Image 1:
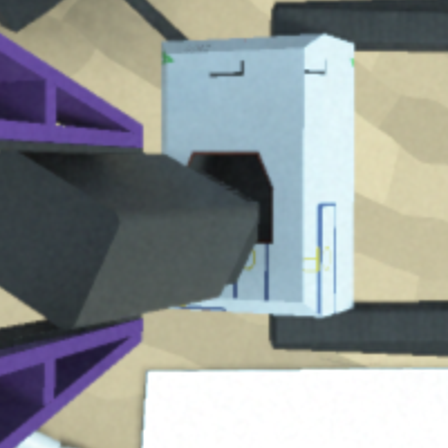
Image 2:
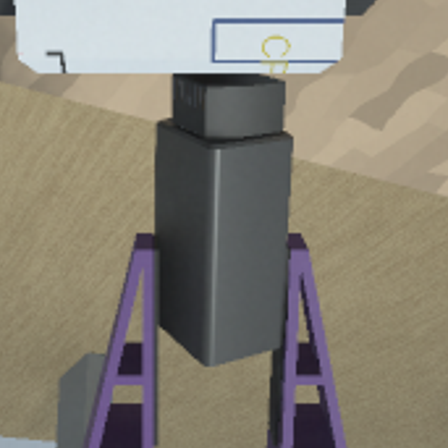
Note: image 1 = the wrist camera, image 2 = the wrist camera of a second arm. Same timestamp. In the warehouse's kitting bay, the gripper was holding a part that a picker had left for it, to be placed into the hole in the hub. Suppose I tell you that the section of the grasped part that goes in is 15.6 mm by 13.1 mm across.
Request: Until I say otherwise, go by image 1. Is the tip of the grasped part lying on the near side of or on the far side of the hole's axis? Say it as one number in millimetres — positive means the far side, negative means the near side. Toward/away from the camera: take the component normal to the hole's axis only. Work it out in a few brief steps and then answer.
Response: Image 1: tip at [215, 223], hole at [224, 197]
Image 2: tip at [223, 75], hole at [198, 56]
Let g be the gap along the axis, d the offset away from image 1's camera, and s the offset downward in image 1
s ≈ 4.2 mm
In image 1 it looks 1.6 mm out along the axis: 0.46 g + 0.89 d - 0.02 s = 1.6
In image 2 it looks 3.0 mm out along the axis: 0.99 g - 0.16 d = 3.0
Solving: g = 3.1 mm, d = 0.3 mm
So: 0.3
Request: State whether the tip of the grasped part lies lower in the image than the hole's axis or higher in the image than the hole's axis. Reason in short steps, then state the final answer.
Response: Tip at [215, 223], hole at [224, 197]
Gap along the axis ≈ 3.1 mm
Pushed straight in, it lands at [224, 222]
Its miss has a component of 25.7 px toward the bottom of the picture
Scale that way ≈ 6.16 px/mm
Offset = 25.7 / 6.16 = 4.2 mm
So: lower
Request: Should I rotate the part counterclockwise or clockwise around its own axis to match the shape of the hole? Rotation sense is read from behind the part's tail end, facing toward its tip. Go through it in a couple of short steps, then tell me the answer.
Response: Across its tip, its midline runs from [198, 259] to [232, 187]
Matched to the hole, that would run from [215, 264] to [215, 182]
So it's rolled about 27° clockwise
So: counterclockwise
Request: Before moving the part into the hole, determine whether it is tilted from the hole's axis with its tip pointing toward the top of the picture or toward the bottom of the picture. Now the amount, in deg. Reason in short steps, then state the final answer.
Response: Tip at [215, 223]
30 mm back along its center line: [110, 231]
If it were straight, that would be at [110, 231]
The difference has a component of 0.0 px toward the top of the picture
At about 7.46 px/mm, that's 0.0 / 7.46 = 0.0 mm
Its tail end leans asin(0.0 / 30) = 0° that way
So: 0 degrees
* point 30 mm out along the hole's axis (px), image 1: [124, 199]
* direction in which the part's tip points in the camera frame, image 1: [0.37, 0.00, 0.93]
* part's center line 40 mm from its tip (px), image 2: [216, 300]
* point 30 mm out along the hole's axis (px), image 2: [194, 232]
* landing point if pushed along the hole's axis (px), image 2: [224, 56]
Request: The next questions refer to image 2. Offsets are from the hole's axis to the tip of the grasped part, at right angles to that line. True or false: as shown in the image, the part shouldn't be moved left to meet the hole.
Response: False
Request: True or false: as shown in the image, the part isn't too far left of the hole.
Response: True
